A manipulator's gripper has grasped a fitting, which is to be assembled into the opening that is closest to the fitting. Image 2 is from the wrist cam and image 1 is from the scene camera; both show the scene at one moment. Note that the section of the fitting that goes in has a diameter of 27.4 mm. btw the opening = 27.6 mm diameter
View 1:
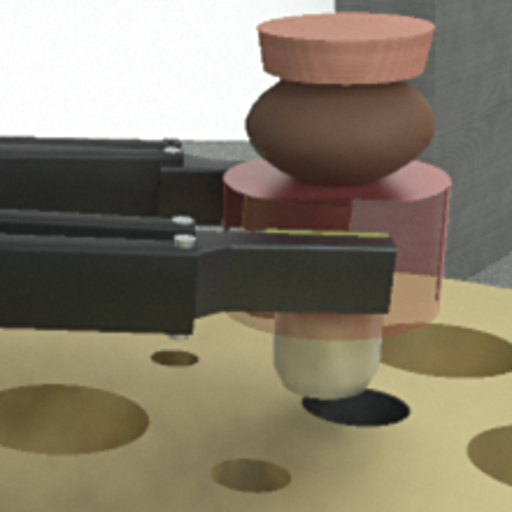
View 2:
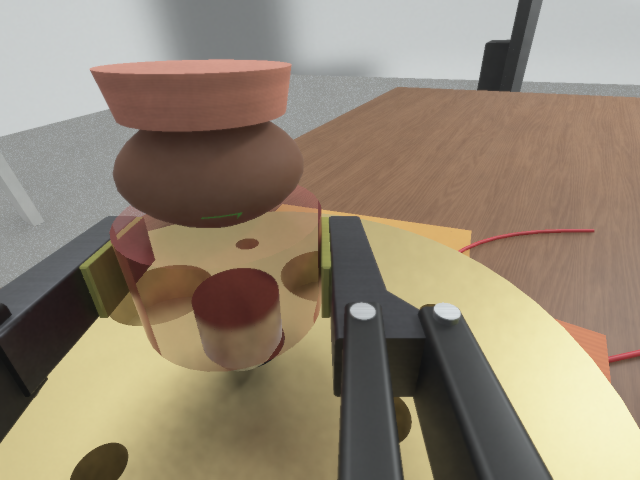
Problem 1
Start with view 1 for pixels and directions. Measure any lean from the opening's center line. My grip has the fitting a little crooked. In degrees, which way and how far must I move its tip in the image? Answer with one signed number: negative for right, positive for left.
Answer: 3°
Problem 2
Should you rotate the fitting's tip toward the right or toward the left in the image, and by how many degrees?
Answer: Toward the left, 3°
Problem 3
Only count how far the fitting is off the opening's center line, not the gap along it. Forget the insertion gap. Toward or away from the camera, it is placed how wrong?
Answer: Too much toward the camera
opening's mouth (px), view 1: [355, 406]
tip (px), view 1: [324, 383]
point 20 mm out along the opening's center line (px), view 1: [364, 333]
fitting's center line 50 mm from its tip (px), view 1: [335, 193]
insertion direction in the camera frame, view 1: [-0.03, 0.89, 0.45]
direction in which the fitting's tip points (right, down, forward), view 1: [0.02, 0.89, 0.45]
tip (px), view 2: [245, 345]
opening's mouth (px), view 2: [248, 340]
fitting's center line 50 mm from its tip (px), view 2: [224, 223]
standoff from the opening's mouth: 6 mm
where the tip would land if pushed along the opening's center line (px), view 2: [246, 358]
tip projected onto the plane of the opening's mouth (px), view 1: [322, 406]
